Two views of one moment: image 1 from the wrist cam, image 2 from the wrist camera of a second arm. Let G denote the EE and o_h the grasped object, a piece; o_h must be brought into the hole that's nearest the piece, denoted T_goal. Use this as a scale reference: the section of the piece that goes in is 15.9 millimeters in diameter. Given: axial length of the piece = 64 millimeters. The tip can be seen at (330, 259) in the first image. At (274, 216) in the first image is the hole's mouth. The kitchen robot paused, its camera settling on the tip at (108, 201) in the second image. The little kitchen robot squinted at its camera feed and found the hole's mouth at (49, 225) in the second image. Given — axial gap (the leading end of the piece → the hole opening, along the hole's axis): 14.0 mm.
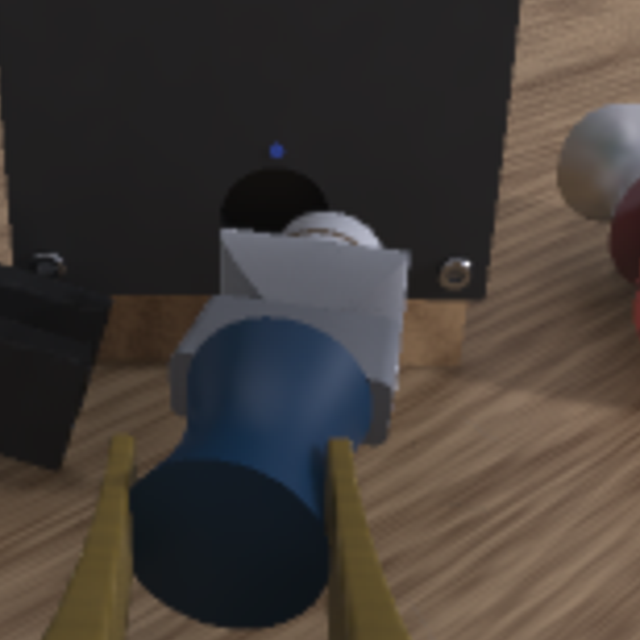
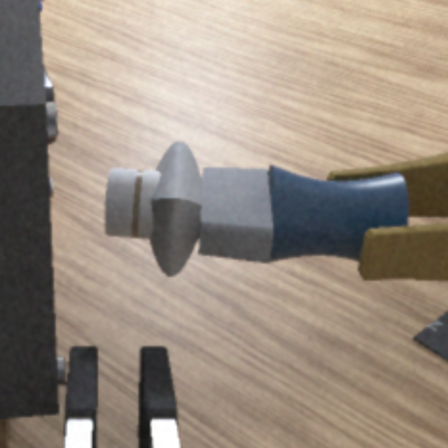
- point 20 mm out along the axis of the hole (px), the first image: (277, 280)
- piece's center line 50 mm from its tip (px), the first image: (253, 466)
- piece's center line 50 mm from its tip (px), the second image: (328, 218)
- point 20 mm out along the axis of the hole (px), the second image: (138, 220)
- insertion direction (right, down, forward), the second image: [-0.99, 0.05, -0.09]
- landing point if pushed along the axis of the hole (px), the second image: (48, 205)
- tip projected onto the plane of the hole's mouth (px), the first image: (325, 216)
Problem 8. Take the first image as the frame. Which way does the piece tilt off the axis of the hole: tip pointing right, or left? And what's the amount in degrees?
right, 13.0°
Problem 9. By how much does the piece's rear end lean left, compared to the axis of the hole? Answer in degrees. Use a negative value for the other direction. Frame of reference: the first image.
13.0
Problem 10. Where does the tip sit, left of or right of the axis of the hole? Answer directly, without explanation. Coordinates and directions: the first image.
right
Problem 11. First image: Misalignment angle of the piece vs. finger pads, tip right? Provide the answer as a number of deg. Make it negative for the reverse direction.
13.0
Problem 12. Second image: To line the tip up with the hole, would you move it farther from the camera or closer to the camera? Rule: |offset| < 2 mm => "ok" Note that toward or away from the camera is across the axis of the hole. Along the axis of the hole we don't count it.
closer
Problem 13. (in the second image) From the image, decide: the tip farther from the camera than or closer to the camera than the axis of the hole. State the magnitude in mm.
farther, 6.1 mm
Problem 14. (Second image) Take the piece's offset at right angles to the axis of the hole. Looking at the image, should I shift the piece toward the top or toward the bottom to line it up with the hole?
Shift it toward the bottom of the image.
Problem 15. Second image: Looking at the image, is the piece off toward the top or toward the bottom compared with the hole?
It's off toward the top of the image.
